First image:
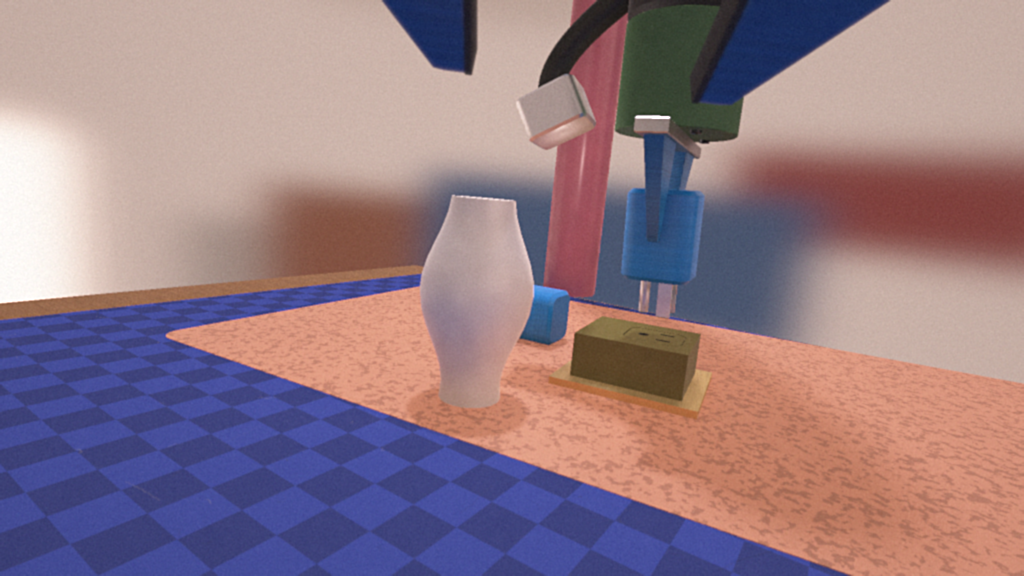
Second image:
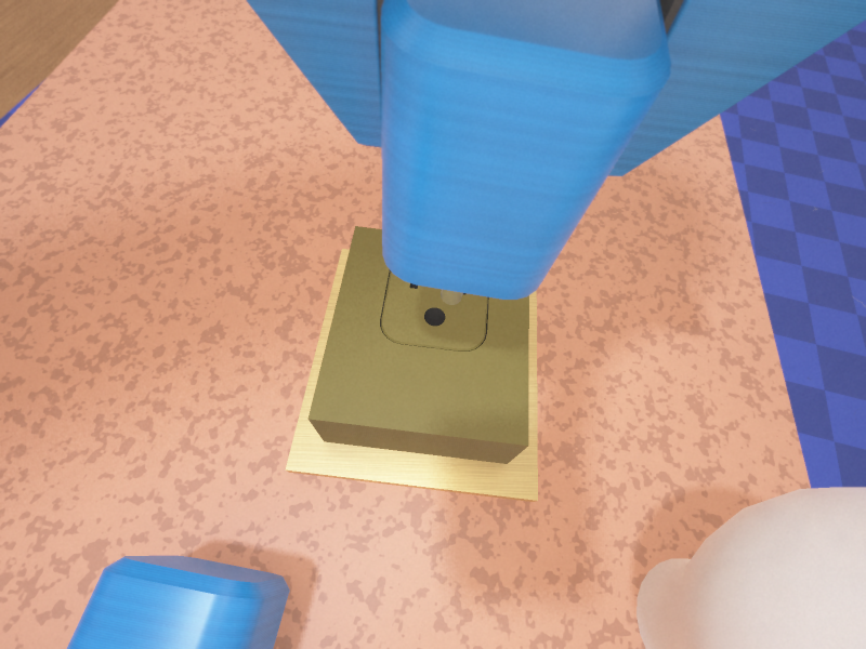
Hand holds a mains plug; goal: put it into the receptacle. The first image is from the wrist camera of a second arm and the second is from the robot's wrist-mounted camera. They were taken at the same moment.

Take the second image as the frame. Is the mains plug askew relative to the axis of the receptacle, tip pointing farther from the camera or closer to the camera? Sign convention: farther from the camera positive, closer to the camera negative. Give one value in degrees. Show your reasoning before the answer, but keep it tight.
Tip at (453, 275)
50 mm back along its center line: (509, 66)
If it were straight, that would be at (493, 57)
The difference has a component of 5.7 px closer to the camera
At about 4.59 px/mm, that's 5.7 / 4.59 = 1.2 mm
Its rear end leans asin(1.2 / 50) = 1° that way, so its tip points farther from the camera
Final answer: 1
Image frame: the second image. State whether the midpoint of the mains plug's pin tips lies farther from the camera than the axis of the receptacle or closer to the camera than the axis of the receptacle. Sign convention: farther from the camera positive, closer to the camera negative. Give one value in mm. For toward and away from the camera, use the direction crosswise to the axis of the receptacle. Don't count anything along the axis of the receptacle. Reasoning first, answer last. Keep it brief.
The second image: tip at (453, 275), receptacle at (437, 296)
The first image: tip at (654, 313), receptacle at (655, 336)
Let g be the gap along the axis, d the offset away from the second image's camera, and s the offset to the right in the second image
s ≈ 3.2 mm
In the second image it looks 5.5 mm out along the axis: 0.52 g + 0.85 d - 0.02 s = 5.5
In the first image it looks 11.3 mm out along the axis: 0.97 g - 0.05 d - 0.23 s = 11.3
Solving: g = 12.4 mm, d = -1.0 mm
Final answer: -1.0
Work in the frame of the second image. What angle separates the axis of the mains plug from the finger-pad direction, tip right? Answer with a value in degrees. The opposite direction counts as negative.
-2
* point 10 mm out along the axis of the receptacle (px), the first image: (657, 317)
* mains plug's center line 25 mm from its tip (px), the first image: (659, 264)
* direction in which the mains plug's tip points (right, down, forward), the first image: [-0.04, 0.98, 0.20]
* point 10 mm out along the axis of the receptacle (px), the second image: (440, 275)
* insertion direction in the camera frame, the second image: [-0.06, 0.46, 0.88]
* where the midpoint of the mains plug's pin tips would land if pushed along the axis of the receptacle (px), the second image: (448, 302)
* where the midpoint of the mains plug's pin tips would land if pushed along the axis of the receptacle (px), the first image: (651, 337)
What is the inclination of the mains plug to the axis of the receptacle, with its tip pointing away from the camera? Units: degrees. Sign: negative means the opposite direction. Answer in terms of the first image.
2
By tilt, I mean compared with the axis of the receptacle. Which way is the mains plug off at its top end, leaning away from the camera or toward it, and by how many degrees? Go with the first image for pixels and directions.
Toward the camera, 2°
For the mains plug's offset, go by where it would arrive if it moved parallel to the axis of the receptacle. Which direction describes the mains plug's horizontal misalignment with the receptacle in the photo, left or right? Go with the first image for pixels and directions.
Left
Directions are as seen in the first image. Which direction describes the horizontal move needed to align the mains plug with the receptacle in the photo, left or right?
Right
